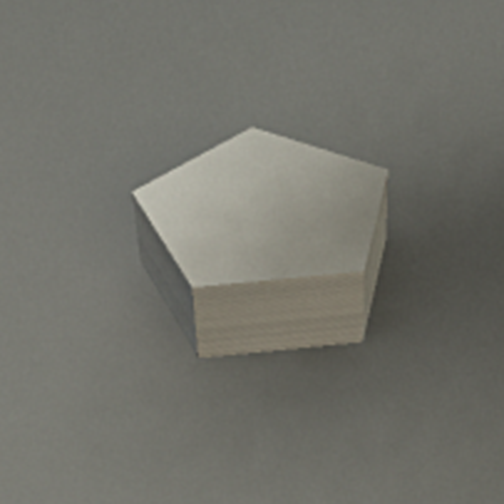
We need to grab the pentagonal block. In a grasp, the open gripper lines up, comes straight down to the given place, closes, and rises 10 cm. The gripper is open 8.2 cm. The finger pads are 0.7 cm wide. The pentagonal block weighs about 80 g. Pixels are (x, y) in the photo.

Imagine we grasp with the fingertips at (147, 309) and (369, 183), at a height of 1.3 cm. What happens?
It's held firmly, and lifts cleanly.
